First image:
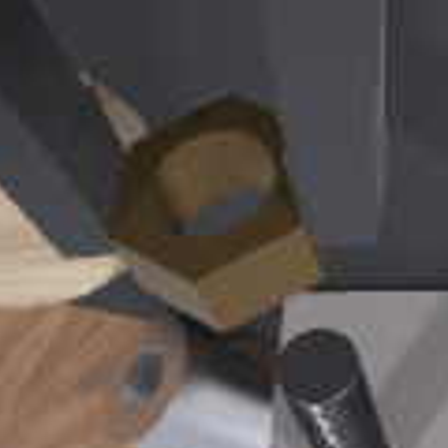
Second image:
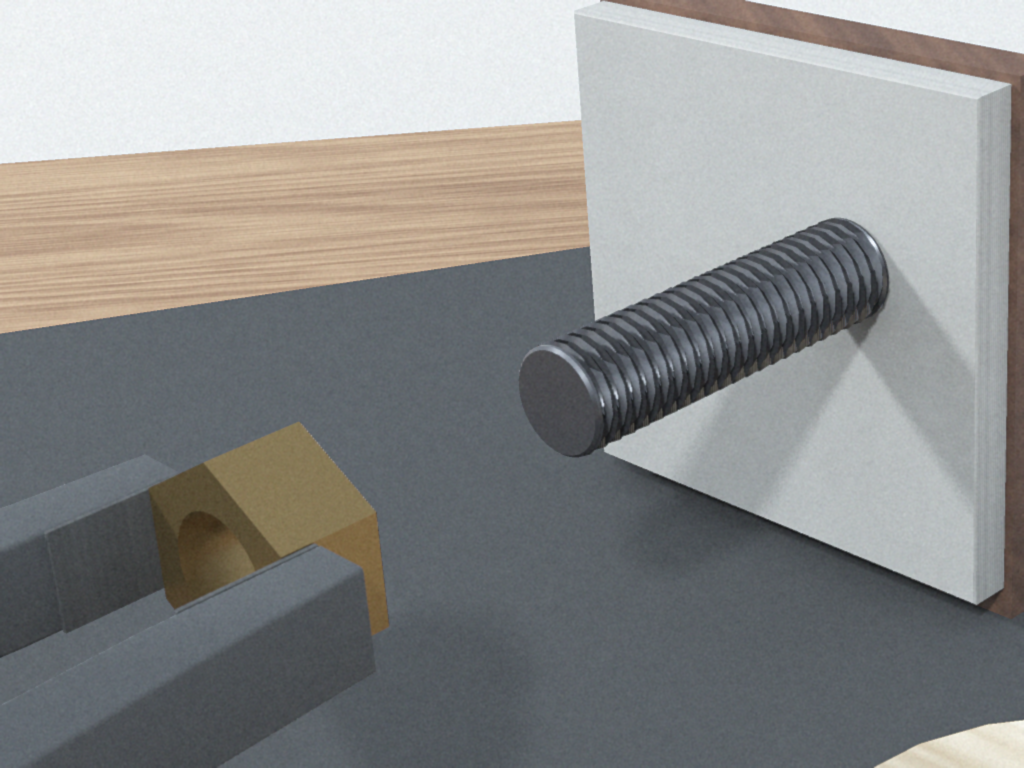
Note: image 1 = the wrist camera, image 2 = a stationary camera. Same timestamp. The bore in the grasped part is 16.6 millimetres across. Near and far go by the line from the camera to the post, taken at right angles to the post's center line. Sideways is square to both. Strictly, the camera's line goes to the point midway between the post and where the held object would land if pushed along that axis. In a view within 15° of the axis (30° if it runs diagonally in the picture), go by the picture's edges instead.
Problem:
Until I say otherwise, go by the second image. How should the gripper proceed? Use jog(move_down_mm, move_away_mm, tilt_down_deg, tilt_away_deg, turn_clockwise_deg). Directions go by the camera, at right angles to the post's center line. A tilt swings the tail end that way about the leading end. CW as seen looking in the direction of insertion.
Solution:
jog(-2.2, 2.9, 0, 1, 0)
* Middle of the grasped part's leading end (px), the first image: (237, 238)
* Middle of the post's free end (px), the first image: (316, 365)
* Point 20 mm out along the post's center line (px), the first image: (293, 312)
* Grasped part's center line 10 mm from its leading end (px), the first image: (218, 197)
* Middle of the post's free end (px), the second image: (556, 403)
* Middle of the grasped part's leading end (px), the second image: (315, 534)
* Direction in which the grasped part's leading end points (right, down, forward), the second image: [0.74, -0.33, 0.59]
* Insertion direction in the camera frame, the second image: [0.74, -0.33, 0.58]
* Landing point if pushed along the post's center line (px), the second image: (575, 412)
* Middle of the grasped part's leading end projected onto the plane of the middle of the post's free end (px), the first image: (296, 364)
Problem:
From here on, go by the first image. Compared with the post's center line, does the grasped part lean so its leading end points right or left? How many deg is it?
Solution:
Right, 1 degree
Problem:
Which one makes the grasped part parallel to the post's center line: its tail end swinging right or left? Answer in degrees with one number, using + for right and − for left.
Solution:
1
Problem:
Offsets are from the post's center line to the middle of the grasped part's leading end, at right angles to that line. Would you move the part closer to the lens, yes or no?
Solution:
Yes
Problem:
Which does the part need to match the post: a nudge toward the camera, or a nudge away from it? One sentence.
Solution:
It needs a nudge toward the camera.
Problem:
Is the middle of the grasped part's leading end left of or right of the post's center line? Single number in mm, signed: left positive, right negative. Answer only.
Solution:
3.1
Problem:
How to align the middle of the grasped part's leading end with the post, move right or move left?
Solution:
Right
